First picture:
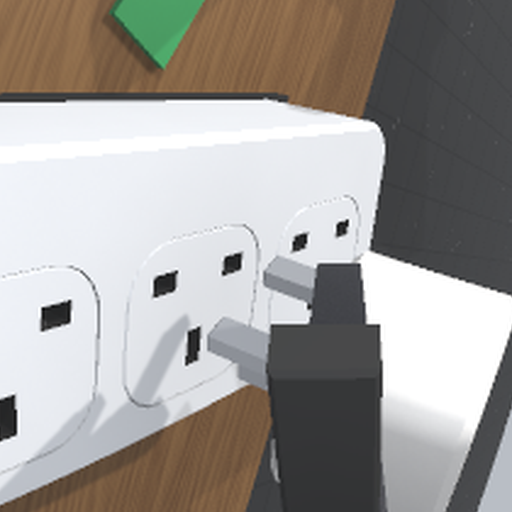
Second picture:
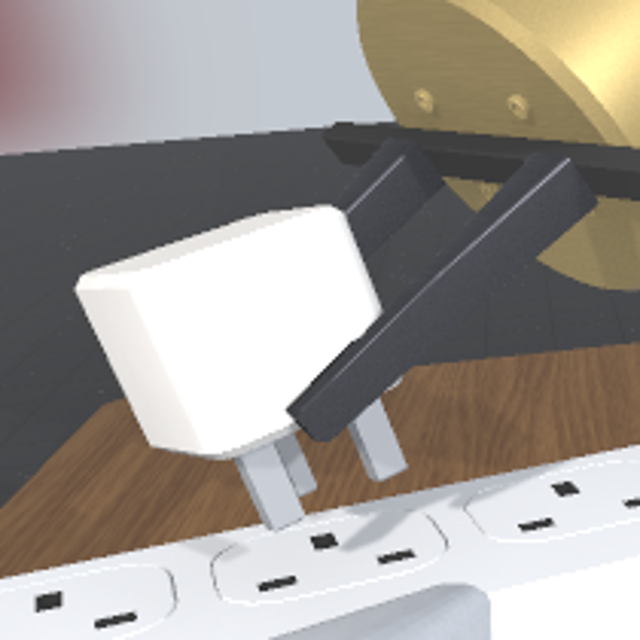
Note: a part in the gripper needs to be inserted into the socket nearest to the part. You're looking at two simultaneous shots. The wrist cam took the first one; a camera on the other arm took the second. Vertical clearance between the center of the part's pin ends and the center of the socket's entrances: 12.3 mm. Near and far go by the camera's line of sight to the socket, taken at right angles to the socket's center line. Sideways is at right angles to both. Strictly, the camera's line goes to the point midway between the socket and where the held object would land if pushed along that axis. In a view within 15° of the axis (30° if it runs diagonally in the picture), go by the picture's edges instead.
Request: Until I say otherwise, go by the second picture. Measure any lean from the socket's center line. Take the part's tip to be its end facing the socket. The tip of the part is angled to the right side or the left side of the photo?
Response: It is angled to the right side.

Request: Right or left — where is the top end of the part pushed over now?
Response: It is pushed over to the left.

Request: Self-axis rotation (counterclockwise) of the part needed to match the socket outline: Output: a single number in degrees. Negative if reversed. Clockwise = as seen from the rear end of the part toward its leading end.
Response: -19

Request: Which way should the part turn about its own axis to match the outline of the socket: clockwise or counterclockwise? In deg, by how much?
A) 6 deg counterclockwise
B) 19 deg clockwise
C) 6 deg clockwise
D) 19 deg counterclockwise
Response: B

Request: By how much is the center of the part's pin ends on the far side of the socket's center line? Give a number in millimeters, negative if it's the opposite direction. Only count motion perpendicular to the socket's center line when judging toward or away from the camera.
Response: -0.1

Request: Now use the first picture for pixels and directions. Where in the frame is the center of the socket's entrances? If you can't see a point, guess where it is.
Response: x=196, y=314

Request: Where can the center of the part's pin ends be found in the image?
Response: x=241, y=334

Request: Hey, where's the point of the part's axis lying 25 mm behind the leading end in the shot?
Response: x=355, y=378

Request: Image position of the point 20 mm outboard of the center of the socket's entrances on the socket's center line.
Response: x=273, y=347

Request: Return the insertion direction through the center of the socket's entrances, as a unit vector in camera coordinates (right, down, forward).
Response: [-0.86, -0.17, 0.48]

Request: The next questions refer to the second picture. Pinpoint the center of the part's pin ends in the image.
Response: x=317, y=495

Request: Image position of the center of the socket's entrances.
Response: x=330, y=553

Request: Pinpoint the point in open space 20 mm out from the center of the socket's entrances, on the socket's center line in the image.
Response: x=307, y=457

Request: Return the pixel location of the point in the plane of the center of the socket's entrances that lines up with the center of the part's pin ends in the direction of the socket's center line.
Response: x=330, y=553

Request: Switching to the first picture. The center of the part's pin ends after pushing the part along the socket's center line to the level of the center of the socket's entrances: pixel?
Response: x=196, y=314
